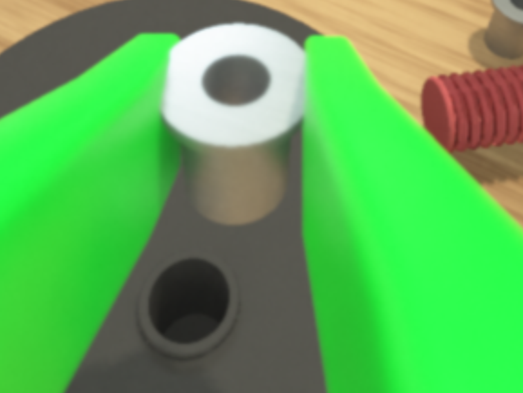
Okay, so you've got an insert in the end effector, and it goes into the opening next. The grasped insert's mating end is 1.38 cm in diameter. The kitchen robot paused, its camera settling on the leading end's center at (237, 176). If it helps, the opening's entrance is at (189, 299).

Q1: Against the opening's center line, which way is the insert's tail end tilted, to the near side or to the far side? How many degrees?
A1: far side, 4.9°
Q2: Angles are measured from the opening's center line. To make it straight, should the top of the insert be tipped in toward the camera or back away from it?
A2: It should be tipped 4.9 degrees in toward the camera.
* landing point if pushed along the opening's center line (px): (232, 300)
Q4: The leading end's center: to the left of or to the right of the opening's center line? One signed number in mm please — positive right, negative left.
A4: +7
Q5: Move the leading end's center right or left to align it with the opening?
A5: left
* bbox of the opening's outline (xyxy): [148, 258, 230, 344]
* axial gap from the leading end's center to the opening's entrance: 41 mm
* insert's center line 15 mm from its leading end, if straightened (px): (239, 110)
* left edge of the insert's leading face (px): (184, 181)
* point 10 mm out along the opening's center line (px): (187, 274)
